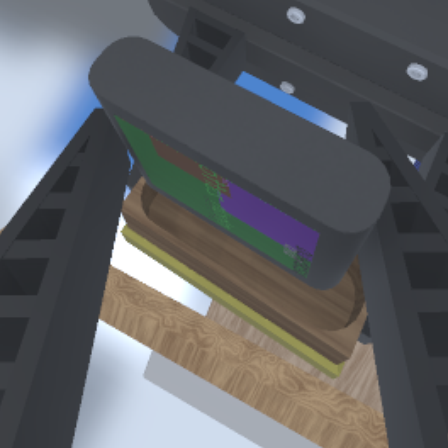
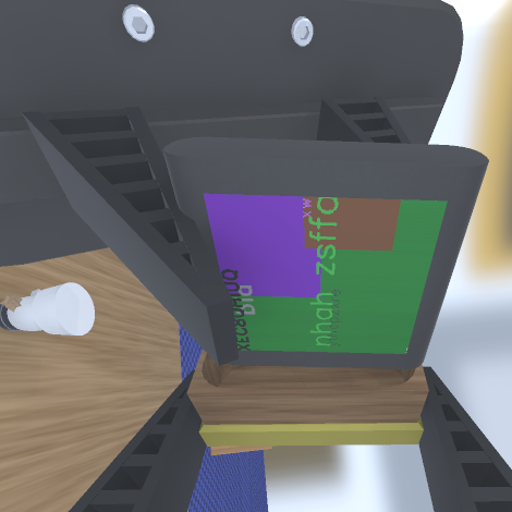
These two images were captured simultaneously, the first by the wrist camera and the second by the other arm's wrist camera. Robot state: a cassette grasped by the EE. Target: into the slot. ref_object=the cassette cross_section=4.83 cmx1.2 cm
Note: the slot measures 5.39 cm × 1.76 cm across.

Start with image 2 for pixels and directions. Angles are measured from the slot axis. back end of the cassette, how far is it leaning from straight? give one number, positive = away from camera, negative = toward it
+3°

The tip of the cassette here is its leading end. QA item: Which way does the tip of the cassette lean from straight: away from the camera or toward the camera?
The tip leans 3° toward the camera.

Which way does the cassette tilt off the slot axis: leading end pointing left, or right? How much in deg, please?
3° left

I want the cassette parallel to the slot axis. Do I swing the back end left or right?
left

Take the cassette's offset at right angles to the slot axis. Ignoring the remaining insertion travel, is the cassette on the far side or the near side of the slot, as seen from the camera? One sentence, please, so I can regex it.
It is on the near side.

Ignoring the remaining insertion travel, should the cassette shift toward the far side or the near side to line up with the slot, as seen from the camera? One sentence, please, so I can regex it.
It should shift toward the far side.

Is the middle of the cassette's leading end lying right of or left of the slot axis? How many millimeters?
3 mm right

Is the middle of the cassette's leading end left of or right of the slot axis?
right

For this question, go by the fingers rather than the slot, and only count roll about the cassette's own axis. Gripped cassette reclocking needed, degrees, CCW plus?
+31°

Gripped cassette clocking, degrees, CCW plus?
-31°

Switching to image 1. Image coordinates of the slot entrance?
[250, 234]

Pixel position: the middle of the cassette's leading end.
[241, 209]

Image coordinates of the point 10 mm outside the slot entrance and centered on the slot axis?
[252, 220]

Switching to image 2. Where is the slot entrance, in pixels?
[308, 358]

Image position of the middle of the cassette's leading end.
[322, 348]

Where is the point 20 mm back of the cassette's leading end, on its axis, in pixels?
[323, 277]

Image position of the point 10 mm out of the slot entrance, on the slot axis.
[306, 331]

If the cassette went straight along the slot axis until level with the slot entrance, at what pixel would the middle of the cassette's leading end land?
[322, 364]

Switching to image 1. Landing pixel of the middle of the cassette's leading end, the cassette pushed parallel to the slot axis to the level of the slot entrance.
[241, 218]

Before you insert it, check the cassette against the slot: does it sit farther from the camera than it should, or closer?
Farther

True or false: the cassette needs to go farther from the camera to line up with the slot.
False
